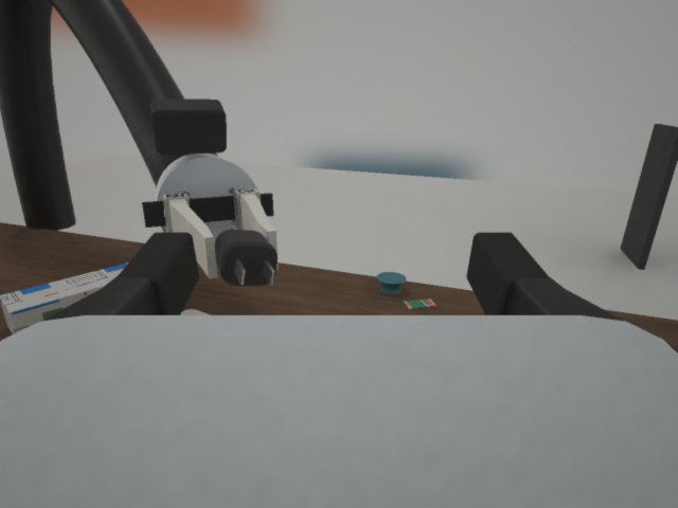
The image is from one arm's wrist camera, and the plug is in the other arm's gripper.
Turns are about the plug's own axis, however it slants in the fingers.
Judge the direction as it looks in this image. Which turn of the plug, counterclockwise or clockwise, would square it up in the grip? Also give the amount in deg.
counterclockwise, 9.0°
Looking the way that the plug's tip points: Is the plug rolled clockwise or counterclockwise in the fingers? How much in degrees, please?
counterclockwise, 9.0°
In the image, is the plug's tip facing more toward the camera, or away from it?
toward
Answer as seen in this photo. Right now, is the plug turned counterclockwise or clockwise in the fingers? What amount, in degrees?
clockwise, 9.0°
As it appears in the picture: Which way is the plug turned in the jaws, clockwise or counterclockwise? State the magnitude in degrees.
clockwise, 9.0°
